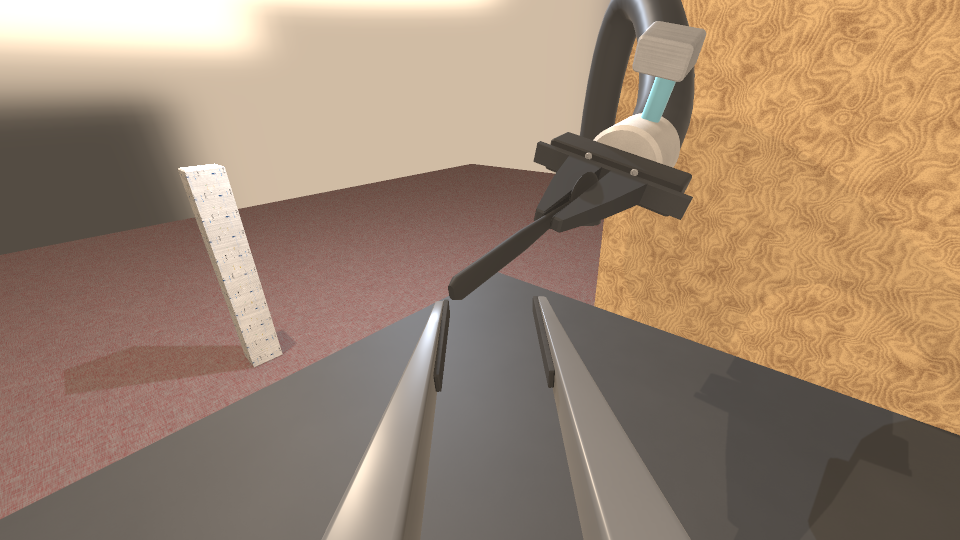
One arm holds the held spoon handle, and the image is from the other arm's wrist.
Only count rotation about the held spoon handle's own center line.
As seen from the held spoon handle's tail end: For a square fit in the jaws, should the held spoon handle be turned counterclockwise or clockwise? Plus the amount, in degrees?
Counterclockwise, 15.6°

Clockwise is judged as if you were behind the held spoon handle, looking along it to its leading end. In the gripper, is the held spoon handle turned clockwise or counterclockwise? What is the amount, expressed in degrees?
Clockwise, 15.6°

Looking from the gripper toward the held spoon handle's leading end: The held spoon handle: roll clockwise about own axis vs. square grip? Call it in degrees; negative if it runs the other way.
15.6

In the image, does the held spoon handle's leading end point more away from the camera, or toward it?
Toward
